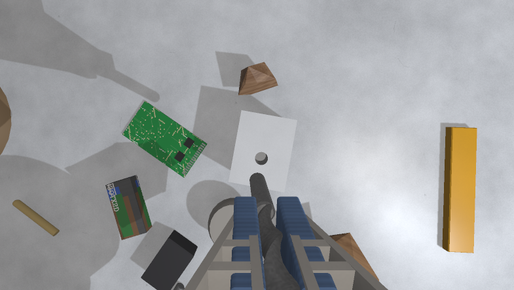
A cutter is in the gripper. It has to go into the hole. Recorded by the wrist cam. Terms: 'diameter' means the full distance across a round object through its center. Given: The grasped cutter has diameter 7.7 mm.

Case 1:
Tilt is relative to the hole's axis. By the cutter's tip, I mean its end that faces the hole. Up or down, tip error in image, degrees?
Up 6°

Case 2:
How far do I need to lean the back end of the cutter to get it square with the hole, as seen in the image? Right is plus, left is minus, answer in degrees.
-2°

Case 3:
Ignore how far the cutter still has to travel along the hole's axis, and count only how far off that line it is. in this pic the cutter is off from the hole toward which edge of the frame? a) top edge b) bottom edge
b

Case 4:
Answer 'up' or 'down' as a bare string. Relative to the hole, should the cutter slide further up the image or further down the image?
up

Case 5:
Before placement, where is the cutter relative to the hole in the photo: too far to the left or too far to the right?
It's too far to the left.

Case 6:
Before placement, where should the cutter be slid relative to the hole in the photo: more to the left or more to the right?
It should be slid more to the right.

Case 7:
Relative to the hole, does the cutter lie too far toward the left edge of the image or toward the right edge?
It lies too far toward the left edge.
